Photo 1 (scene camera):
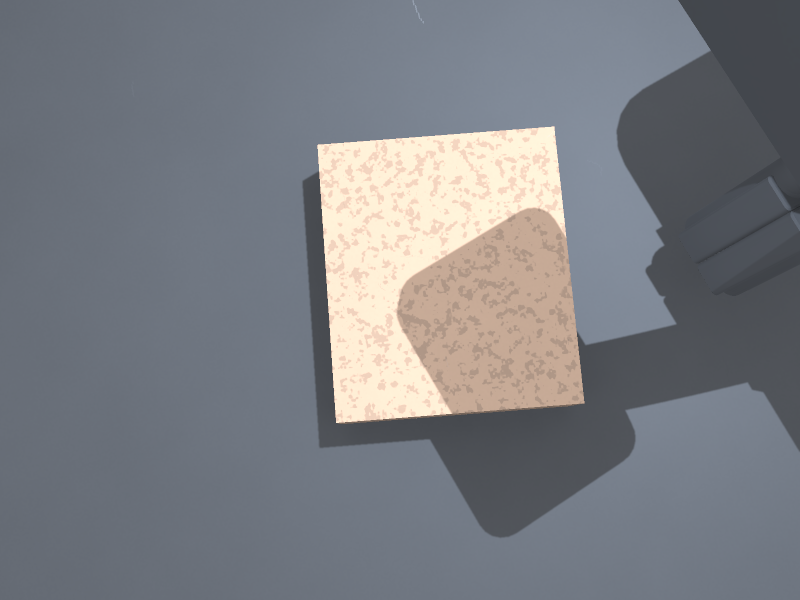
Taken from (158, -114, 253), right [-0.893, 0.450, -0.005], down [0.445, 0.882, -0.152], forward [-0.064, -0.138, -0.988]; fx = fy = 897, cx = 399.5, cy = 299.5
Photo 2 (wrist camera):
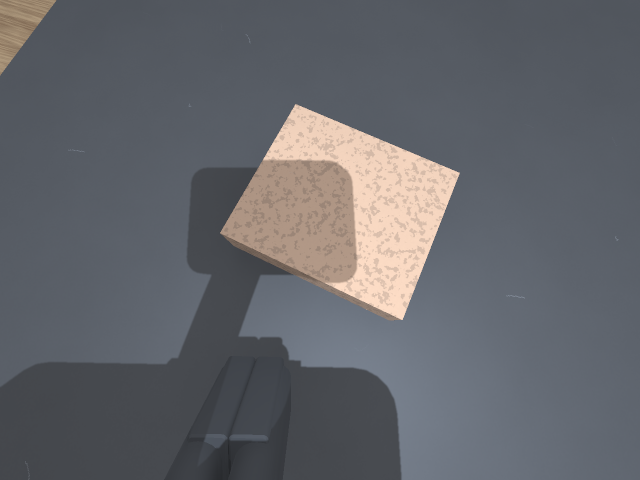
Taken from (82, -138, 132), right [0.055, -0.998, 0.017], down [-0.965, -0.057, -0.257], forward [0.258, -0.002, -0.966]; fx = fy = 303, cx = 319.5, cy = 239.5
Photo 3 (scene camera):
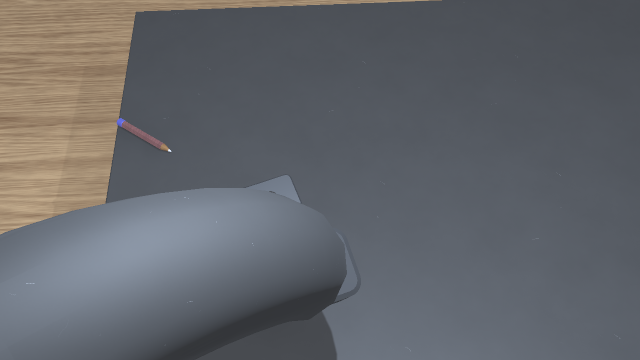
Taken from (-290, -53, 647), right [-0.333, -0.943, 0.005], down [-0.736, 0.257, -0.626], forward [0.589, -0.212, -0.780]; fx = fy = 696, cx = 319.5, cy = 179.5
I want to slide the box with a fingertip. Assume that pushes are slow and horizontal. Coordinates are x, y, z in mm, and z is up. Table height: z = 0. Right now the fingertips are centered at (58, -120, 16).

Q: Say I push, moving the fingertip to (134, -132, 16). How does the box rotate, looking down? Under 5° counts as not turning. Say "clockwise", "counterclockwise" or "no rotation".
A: clockwise

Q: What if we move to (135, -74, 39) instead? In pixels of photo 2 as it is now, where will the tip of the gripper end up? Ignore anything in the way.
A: (133, 149)

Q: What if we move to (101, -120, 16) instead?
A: (268, 267)
